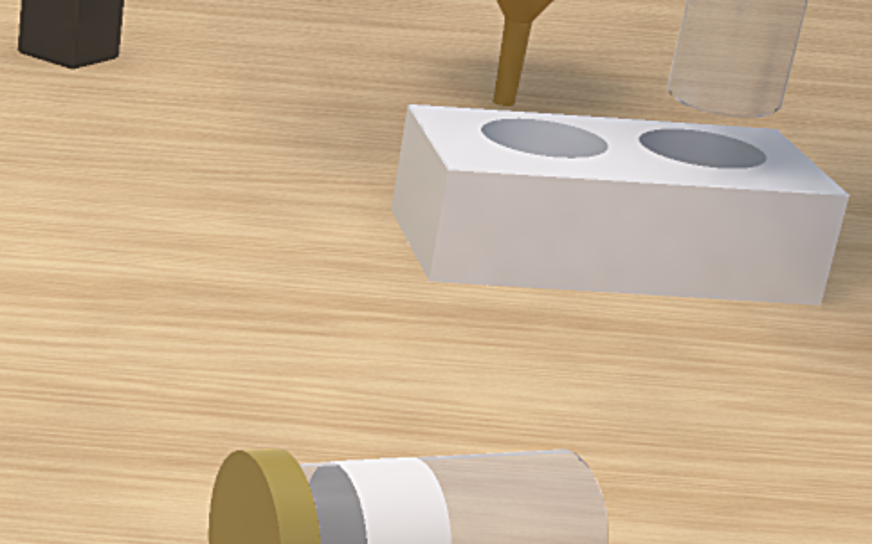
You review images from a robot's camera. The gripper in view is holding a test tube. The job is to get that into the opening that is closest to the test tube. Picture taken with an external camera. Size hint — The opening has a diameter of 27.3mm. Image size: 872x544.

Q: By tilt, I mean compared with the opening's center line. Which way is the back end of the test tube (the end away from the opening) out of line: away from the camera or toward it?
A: Toward it
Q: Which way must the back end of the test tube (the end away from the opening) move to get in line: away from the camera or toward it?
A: Away from the camera
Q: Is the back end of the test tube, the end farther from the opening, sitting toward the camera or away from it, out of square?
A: Toward the camera
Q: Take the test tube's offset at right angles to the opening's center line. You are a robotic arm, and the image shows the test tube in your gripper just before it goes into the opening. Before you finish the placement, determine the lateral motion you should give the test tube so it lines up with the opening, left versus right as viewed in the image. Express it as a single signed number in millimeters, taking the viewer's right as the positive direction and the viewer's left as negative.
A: -2.0 mm
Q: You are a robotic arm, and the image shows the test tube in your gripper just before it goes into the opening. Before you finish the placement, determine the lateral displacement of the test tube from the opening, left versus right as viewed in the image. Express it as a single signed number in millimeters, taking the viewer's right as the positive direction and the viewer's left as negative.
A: +2.0 mm
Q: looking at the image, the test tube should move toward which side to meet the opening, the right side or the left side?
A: the left side
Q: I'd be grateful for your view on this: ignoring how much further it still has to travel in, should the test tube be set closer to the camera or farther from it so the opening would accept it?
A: farther
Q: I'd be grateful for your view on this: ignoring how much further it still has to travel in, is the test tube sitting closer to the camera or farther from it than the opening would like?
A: closer
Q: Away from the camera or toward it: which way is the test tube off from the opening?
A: toward
